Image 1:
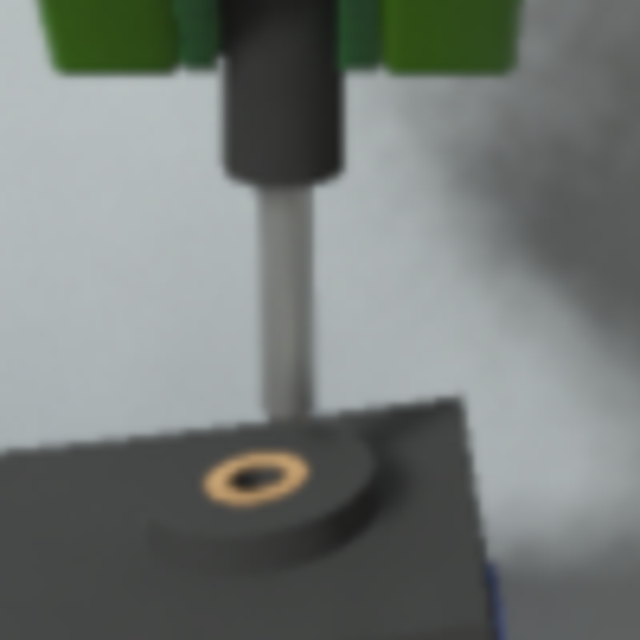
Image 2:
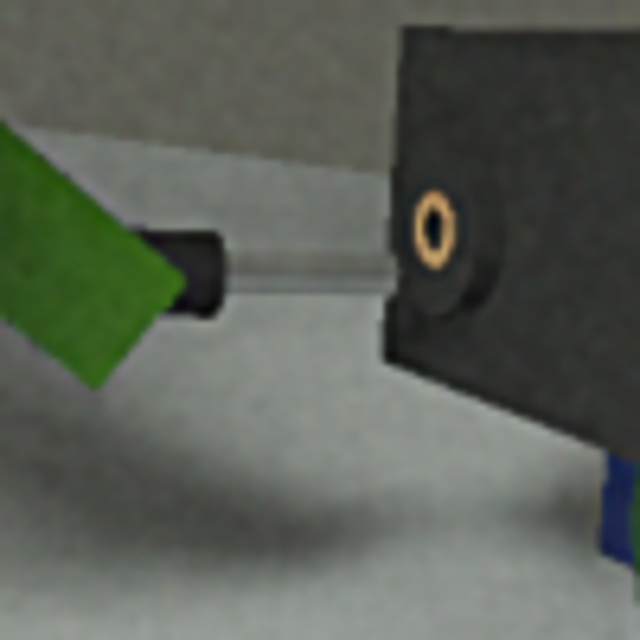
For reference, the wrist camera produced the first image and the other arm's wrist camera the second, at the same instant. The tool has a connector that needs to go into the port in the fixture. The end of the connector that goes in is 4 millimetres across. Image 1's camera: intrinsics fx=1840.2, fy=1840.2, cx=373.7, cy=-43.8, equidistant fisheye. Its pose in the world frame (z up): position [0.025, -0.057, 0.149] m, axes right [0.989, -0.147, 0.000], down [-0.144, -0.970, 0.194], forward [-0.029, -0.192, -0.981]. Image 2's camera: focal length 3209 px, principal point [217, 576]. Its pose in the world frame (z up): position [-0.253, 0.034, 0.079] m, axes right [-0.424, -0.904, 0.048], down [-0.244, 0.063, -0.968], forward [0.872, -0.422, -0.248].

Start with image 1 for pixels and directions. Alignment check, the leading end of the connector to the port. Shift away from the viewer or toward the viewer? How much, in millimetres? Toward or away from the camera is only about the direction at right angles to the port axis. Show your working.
Image 1: tip at [287, 414], port at [256, 477]
Image 2: tip at [397, 274], port at [434, 229]
Let g be the gap along the axis, d the offset away from image 1's camera, and s the offset to the right in image 1
s ≈ 3.0 mm
In image 1 it looks 4.0 mm out along the axis: 0.9 g + 0.45 d - 0.01 s = 4.0
In image 2 it looks 4.2 mm across the axis (down is positive): 1.0 d - 0.03 s = 4.2
Solving: g = 2.3 mm, d = 4.3 mm
Answer: 4.3 mm toward

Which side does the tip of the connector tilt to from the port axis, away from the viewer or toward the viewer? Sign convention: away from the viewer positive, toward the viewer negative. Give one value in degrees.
+1

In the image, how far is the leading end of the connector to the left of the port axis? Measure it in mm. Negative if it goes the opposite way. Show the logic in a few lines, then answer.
Tip at [287, 414], port at [256, 477]
Gap along the axis ≈ 2.3 mm
Pushed straight in, it lands at [293, 443]
Its miss has a component of 42.9 px to the right
Scale that way ≈ 14.49 px/mm
Offset = 42.9 / 14.49 = 3.0 mm
Answer: -3.0
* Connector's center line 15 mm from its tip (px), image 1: [284, 212]
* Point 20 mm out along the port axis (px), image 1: [204, 204]
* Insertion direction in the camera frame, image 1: [0.15, 0.97, 0.19]
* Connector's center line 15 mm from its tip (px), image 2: [245, 274]
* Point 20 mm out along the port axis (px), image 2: [241, 232]
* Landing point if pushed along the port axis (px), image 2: [418, 274]

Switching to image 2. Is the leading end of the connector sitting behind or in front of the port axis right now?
Behind

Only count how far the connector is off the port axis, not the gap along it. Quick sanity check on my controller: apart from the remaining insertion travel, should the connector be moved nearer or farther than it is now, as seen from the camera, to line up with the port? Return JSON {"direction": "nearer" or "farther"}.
{"direction": "nearer"}
